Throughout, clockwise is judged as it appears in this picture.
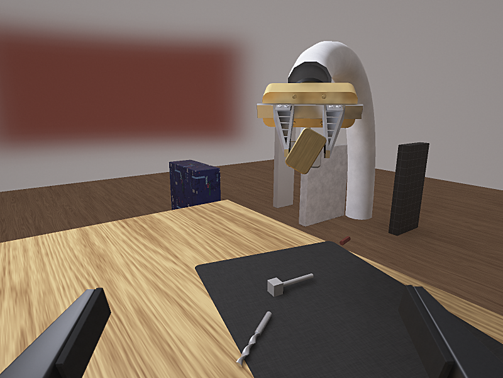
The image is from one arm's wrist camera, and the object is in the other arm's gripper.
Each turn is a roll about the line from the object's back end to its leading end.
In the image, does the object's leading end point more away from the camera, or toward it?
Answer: Toward
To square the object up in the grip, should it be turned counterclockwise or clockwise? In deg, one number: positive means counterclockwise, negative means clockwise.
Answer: +29
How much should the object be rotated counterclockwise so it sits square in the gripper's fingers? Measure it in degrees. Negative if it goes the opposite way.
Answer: +29
